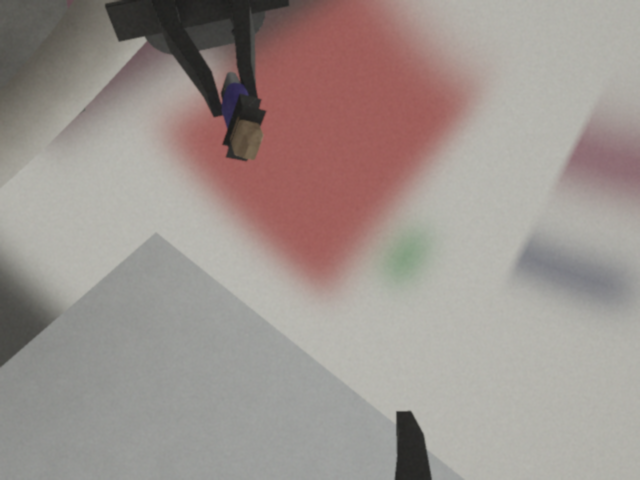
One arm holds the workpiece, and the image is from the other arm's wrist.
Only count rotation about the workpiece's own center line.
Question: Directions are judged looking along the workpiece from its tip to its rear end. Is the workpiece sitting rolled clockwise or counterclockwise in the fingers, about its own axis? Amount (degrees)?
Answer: 30 deg clockwise
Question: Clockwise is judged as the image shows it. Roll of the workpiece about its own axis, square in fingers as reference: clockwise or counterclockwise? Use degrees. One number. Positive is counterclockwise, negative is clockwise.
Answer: -30
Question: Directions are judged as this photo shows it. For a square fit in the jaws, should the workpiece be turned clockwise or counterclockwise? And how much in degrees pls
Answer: 30 deg counterclockwise
